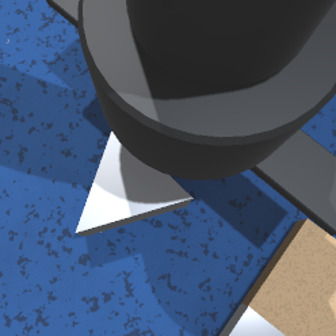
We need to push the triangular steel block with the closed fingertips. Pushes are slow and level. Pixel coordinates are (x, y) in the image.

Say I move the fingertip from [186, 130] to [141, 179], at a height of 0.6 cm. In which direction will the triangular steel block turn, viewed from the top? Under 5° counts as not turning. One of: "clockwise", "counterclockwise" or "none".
none
